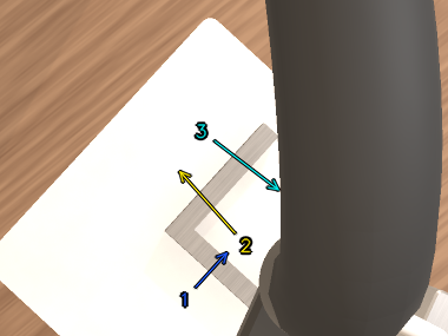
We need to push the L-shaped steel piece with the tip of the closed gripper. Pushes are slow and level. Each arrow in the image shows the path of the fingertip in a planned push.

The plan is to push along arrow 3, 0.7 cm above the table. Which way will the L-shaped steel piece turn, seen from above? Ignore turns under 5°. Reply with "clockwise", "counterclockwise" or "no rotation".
clockwise

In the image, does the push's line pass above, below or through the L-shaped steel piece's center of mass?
Above it

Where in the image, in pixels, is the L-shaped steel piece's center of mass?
[221, 219]
